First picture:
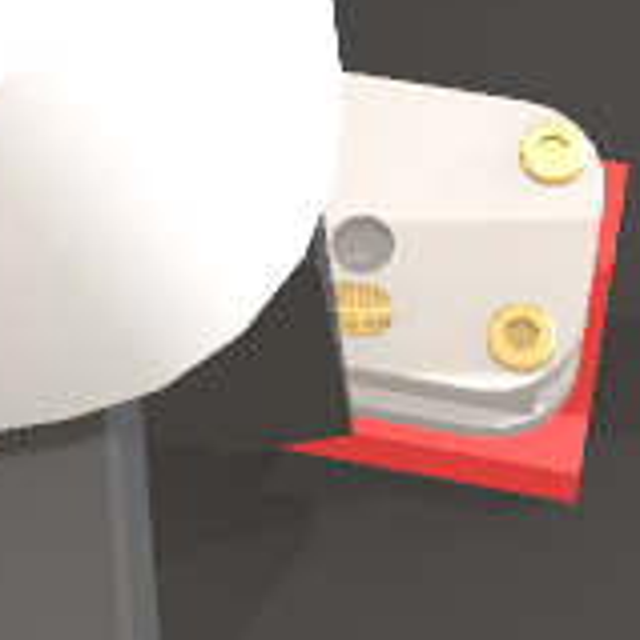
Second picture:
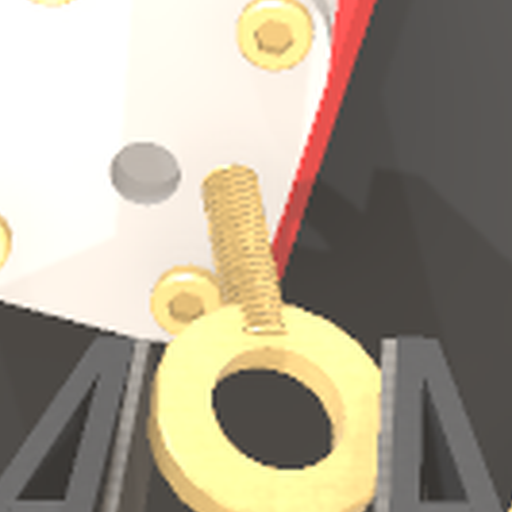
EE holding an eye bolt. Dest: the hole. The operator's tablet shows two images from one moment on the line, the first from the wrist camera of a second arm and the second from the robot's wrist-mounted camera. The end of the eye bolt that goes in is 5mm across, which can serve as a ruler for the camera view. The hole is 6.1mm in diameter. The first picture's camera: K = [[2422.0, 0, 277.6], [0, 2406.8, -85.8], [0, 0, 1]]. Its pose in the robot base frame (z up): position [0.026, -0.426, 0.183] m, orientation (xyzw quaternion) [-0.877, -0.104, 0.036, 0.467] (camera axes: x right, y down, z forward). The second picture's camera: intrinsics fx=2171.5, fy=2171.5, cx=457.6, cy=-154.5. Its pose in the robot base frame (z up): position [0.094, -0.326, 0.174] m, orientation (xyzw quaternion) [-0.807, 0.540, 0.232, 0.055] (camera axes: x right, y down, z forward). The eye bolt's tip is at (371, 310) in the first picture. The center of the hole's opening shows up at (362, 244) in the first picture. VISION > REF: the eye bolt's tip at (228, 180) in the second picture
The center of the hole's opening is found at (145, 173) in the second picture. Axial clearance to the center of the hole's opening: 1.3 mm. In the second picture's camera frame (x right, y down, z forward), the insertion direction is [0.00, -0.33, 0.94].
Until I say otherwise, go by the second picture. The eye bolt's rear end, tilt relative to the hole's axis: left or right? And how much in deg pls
19° right
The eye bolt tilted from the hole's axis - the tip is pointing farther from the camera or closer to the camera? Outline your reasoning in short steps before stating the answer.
Tip at (228, 180)
30 mm back along its center line: (288, 497)
If it were straight, that would be at (188, 376)
The difference has a component of 128.4 px farther from the camera
At about 11.42 px/mm, that's 128.4 / 11.42 = 11.2 mm
Its rear end leans asin(11.2 / 30) = 22° that way, so its tip points closer to the camera
Answer: closer
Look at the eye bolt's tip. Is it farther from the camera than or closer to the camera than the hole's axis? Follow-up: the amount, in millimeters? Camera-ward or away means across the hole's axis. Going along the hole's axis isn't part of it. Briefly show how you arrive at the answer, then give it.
The second picture: tip at (228, 180), hole at (145, 173)
The first picture: tip at (371, 310), hole at (362, 244)
Let g be the gap along the axis, d the offset away from the second picture's camera, and s the offset to the right in the second picture
s ≈ 7.1 mm
In the second picture it looks -1.2 mm out along the axis: 0.48 g + 0.87 d - 0.03 s = -1.2
In the first picture it looks 0.2 mm across the axis (right is positive): -0.97 d - 0.23 s = 0.2
Solving: g = 1.4 mm, d = -1.9 mm
Answer: 1.9 mm closer
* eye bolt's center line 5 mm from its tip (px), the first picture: (347, 309)
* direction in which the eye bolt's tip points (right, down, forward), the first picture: [0.48, 0.17, 0.86]
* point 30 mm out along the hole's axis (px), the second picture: (90, 367)
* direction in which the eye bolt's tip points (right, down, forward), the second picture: [-0.22, -0.71, 0.67]
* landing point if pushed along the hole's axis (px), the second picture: (230, 173)
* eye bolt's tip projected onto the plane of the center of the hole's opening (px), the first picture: (372, 315)
